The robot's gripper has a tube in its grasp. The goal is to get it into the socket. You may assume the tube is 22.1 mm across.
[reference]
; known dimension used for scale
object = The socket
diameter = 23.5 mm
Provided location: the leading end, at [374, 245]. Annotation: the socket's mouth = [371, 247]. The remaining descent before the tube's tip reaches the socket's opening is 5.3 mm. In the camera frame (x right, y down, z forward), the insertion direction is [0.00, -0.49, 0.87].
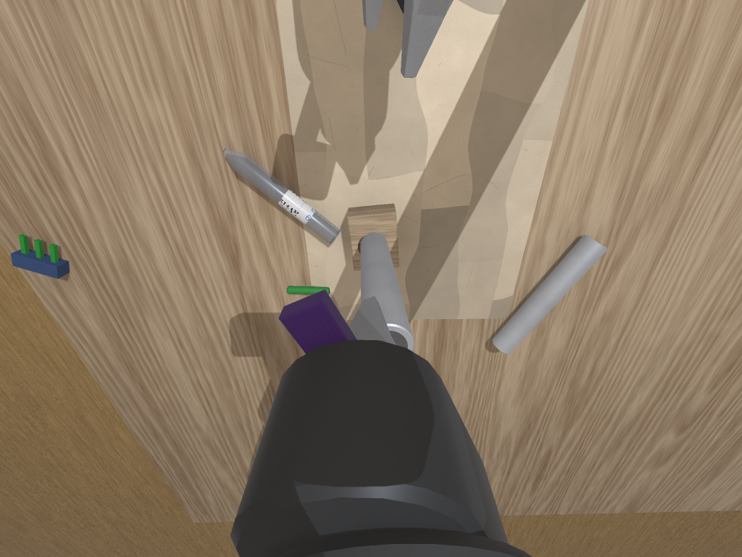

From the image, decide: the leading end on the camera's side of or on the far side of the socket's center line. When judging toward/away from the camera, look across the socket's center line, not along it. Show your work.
Leading end at [374, 245], socket at [371, 247]
Gap along the axis ≈ 5.3 mm
Pushed straight in, it lands at [373, 243]
Its miss has a component of 4.0 px towards the camera
Scale that way ≈ 1.1 px/mm
Offset = 4.0 / 1.1 = 3.6 mm
Final answer: Camera's side
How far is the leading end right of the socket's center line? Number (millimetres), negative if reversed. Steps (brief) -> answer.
Leading end at [374, 245], socket at [371, 247]
Gap along the axis ≈ 5.3 mm
Pushed straight in, it lands at [373, 243]
Its miss has a component of 2.2 px right
Scale that way ≈ 1.2 px/mm
Offset = 2.2 / 1.2 = 1.8 mm
Final answer: 1.8
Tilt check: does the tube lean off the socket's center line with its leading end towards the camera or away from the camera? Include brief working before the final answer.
Leading end at [374, 245]
50 mm back along its center line: [377, 268]
If it were straight, that would be at [374, 275]
The difference has a component of 6.3 px towards the camera
At about 1.31 px/mm, that's 6.3 / 1.31 = 4.8 mm
Its back end leans asin(4.8 / 50) = 6° that way, so its leading end points away from the camera
Final answer: Away
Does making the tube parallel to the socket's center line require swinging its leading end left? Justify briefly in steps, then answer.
Leading end at [374, 245]
50 mm back along its center line: [377, 268]
If it were straight, that would be at [374, 275]
The difference has a component of 2.6 px right
At about 1.49 px/mm, that's 2.6 / 1.49 = 1.7 mm
Its back end leans asin(1.7 / 50) = 2° that way, so its leading end points left
Final answer: No
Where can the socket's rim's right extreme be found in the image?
[385, 246]
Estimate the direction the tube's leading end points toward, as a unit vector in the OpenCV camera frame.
[-0.03, -0.41, 0.91]
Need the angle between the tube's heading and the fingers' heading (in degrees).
6
